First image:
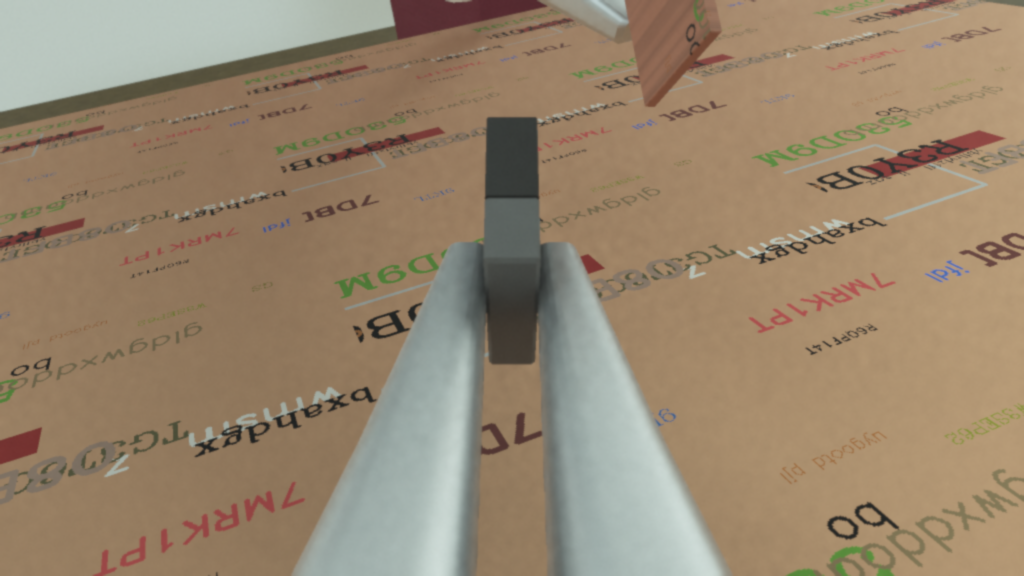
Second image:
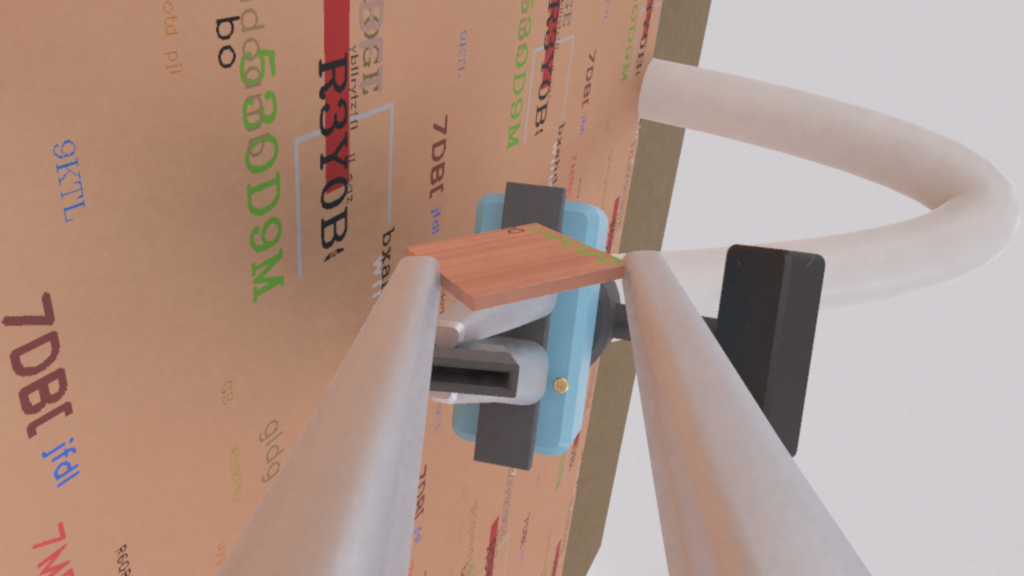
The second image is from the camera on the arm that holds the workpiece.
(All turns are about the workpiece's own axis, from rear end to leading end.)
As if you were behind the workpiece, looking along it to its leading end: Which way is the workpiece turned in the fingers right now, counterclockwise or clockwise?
Counterclockwise
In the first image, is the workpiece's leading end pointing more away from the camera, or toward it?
Toward
